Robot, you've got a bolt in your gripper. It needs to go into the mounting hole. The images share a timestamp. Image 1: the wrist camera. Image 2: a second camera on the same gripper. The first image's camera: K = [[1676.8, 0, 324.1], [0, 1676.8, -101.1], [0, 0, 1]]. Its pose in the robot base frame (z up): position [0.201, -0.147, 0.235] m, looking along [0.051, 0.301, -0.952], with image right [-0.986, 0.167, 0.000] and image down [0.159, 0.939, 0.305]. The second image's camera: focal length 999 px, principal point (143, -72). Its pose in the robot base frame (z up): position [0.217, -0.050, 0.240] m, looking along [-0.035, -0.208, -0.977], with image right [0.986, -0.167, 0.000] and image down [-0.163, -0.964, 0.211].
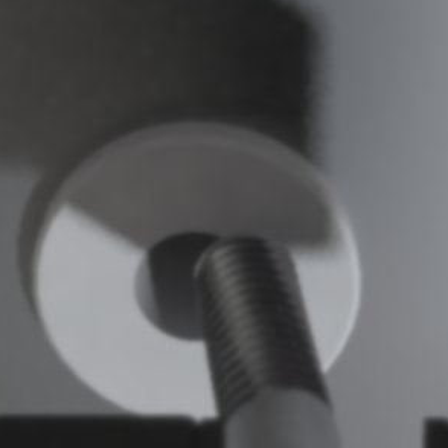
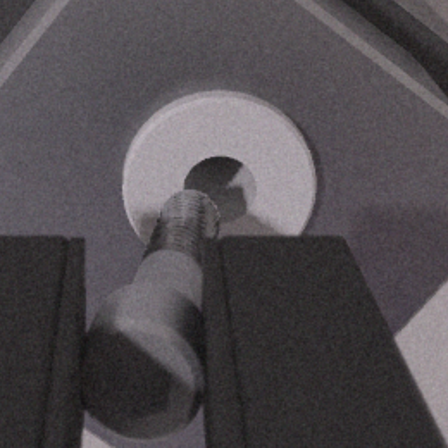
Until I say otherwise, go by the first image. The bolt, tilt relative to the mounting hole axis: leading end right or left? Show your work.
Leading end at (243, 272)
10 mm back along its center line: (268, 385)
If it were straight, that would be at (234, 371)
The difference has a component of 35.4 px right
At about 19.19 px/mm, that's 35.4 / 19.19 = 1.8 mm
Its back end leans asin(1.8 / 10) = 10° that way, so its leading end points left
Answer: left
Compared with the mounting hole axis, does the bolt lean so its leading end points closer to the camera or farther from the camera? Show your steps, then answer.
Leading end at (243, 272)
10 mm back along its center line: (268, 385)
If it were straight, that would be at (234, 371)
The difference has a component of 12.6 px farther from the camera
At about 16.61 px/mm, that's 12.6 / 16.61 = 0.8 mm
Its back end leans asin(0.8 / 10) = 5° that way, so its leading end points closer to the camera
Answer: closer
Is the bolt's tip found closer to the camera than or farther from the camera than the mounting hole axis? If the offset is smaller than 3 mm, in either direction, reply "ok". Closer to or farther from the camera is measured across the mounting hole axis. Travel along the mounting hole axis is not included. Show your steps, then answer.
The first image: leading end at (243, 272), mounting hole at (195, 287)
The second image: leading end at (191, 217), mounting hole at (219, 190)
Let g be the gap along the axis, d the offset away from the first image's camera, and s the offset to the right in the first image
s ≈ 2.7 mm
In the first image it looks -1.2 mm out along the axis: 0.52 g + 0.86 d - 0.02 s = -1.2
In the second image it looks 2.2 mm out along the axis: 0.46 g - 0.85 d - 0.25 s = 2.2
Solving: g = 1.8 mm, d = -2.4 mm
Answer: ok
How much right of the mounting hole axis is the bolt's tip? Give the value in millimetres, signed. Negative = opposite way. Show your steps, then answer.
Leading end at (243, 272), mounting hole at (195, 287)
Gap along the axis ≈ 1.8 mm
Pushed straight in, it lands at (244, 256)
Its miss has a component of 45.2 px right
Scale that way ≈ 17.02 px/mm
Offset = 45.2 / 17.02 = 2.7 mm
Answer: 2.7
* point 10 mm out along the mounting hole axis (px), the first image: (182, 385)
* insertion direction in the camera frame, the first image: [0.00, -0.31, 0.95]
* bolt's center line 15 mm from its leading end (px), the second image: (168, 288)
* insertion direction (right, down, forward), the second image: [0.00, -0.21, 0.98]
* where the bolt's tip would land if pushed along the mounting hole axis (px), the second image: (190, 208)
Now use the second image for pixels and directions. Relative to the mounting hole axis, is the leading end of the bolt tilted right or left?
right
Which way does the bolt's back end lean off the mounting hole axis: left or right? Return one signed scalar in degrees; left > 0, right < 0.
9
